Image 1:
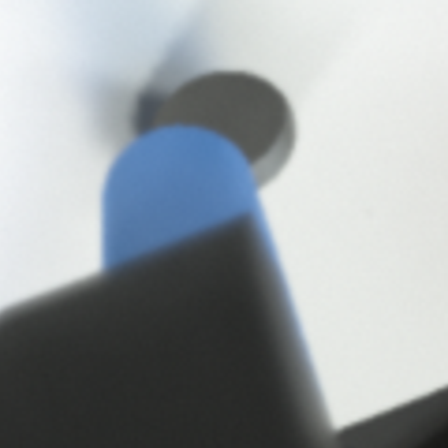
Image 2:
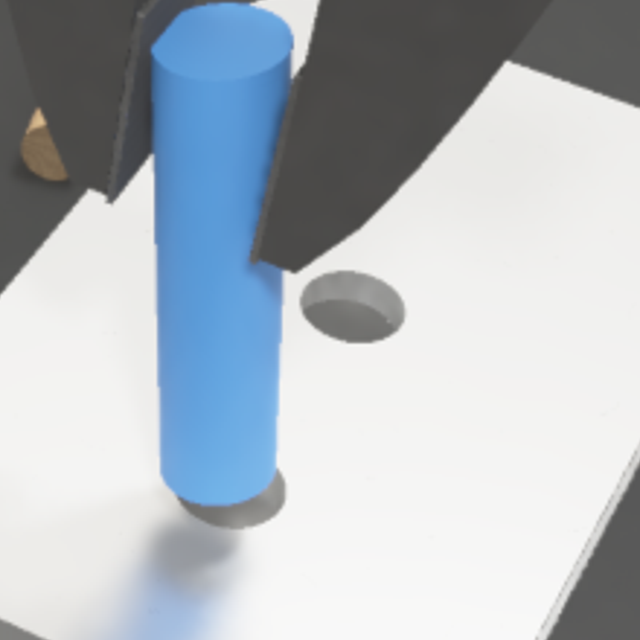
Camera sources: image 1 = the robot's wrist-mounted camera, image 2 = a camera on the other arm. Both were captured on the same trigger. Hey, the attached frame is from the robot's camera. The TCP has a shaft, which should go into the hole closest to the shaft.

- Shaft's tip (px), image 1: [179, 199]
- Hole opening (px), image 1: [224, 138]
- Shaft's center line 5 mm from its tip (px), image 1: [182, 219]
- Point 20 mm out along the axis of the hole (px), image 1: [256, 241]
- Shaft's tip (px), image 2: [217, 465]
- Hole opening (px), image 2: [230, 486]
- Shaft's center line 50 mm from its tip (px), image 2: [221, 128]
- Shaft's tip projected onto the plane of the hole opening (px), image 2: [207, 512]
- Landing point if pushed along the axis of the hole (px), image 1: [169, 155]
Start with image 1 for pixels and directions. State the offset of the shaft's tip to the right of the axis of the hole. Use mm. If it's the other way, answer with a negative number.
-6.1
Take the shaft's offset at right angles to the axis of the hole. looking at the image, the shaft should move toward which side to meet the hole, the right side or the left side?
the right side
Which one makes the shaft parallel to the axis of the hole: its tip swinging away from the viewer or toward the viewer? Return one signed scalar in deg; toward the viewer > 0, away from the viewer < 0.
9
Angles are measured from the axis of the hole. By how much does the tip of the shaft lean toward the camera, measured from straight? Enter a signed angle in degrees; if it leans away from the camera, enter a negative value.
-9°
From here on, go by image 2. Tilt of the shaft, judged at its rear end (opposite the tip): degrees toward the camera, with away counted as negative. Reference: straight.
-3°
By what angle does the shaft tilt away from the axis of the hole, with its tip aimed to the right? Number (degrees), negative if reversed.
9
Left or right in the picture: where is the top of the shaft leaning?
Left
